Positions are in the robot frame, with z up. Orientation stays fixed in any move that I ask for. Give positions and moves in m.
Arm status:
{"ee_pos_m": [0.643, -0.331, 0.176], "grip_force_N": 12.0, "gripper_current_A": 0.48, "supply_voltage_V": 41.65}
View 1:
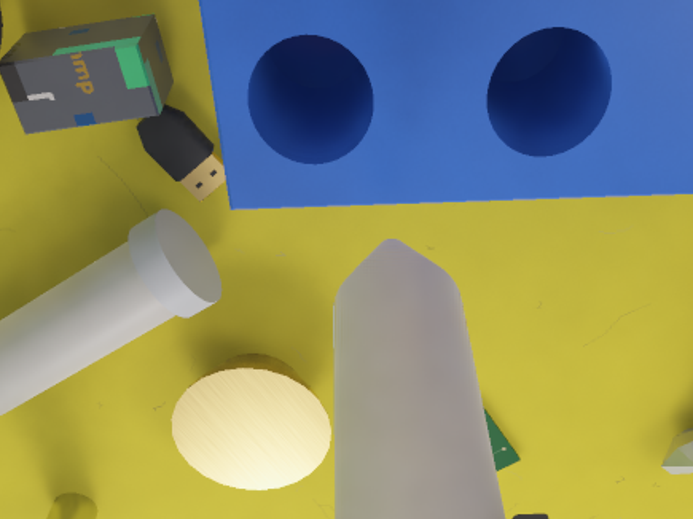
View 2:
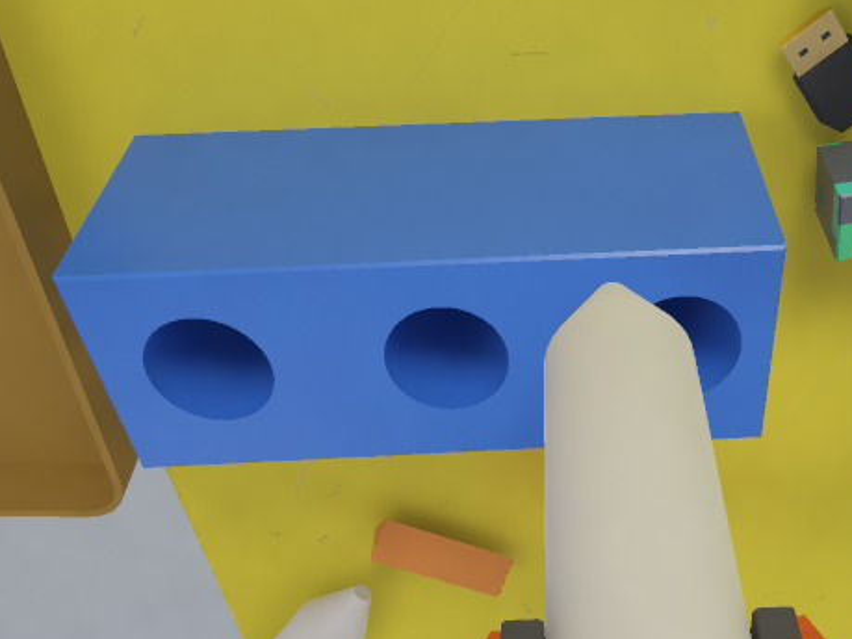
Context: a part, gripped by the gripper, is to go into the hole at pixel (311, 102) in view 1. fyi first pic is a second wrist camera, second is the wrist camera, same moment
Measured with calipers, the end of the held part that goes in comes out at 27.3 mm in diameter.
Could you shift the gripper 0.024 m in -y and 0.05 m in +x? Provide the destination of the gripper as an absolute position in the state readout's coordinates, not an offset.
[0.693, -0.355, 0.176]
